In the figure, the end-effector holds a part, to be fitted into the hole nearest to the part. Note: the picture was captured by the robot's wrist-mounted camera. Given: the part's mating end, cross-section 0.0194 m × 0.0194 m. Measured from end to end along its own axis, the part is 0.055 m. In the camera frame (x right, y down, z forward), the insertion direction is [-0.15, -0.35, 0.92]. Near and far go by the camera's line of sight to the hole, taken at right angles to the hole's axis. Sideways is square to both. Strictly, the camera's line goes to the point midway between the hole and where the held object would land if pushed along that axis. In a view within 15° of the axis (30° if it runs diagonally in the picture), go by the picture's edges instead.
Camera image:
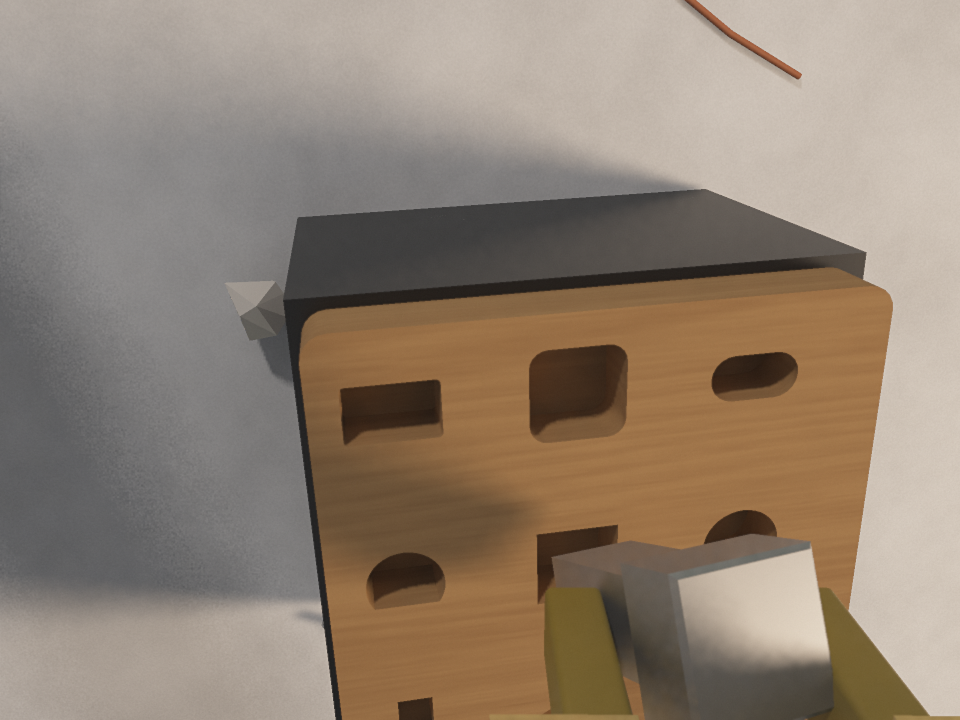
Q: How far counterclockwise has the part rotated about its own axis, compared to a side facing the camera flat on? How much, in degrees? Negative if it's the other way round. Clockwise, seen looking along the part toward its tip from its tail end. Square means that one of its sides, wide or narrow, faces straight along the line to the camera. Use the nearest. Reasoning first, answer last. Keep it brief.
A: Across its tip, its midline runs from (591, 548) to (605, 637)
Square to the camera, that would run from (610, 549) to (586, 637)
So it's rolled about 27° counterclockwise
Final answer: 27

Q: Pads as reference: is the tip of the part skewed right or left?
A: Left

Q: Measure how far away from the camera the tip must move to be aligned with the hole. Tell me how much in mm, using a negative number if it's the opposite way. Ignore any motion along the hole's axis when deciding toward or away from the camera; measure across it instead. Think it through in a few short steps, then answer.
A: Tip at (598, 593), hole at (577, 564)
Gap along the axis ≈ 16.5 mm
Pushed straight in, it lands at (578, 551)
Its miss has a component of 12.2 px toward the camera
Scale that way ≈ 3.46 px/mm
Offset = 12.2 / 3.46 = 3.5 mm
Final answer: 3.5

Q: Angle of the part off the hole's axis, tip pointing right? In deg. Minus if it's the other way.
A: -20

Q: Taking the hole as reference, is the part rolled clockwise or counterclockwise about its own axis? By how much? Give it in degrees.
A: 0 degrees

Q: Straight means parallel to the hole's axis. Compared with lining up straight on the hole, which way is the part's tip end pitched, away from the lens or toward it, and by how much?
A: Away from the lens, 20°

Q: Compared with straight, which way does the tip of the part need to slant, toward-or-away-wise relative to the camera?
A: Toward the camera
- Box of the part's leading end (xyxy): [551, 540, 644, 647]
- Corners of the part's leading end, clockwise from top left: (551, 557), (630, 540), (644, 627), (565, 647)
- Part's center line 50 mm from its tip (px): (738, 637)
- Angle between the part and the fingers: 28 degrees
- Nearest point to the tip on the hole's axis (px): (597, 607)
